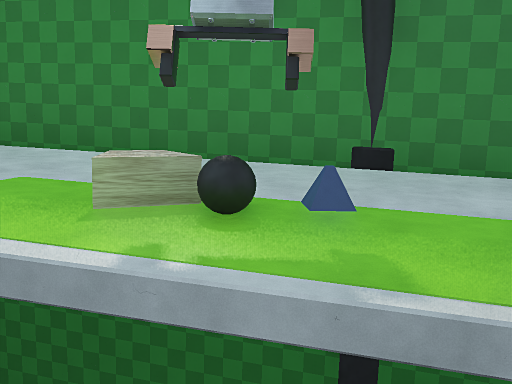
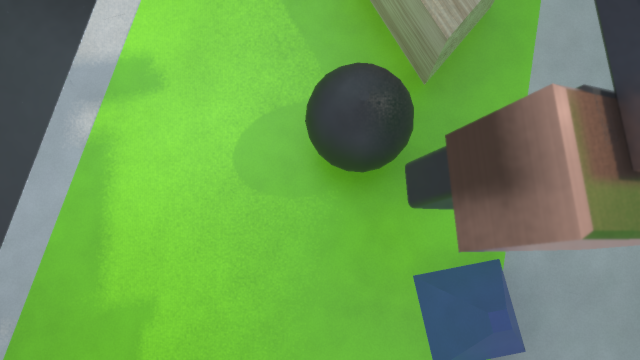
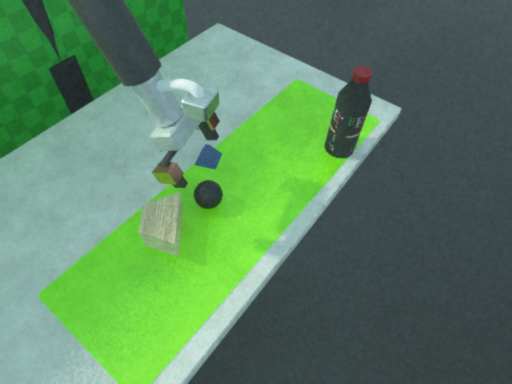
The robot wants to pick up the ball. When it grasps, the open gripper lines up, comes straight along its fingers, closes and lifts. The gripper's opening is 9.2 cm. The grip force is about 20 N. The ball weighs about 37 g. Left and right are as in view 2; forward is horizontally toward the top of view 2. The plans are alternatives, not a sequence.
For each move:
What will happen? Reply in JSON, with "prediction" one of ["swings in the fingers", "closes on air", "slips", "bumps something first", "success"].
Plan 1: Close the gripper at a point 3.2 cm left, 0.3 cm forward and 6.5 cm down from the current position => {"prediction": "slips"}
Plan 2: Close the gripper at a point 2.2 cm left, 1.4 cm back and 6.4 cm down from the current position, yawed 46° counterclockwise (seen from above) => {"prediction": "slips"}
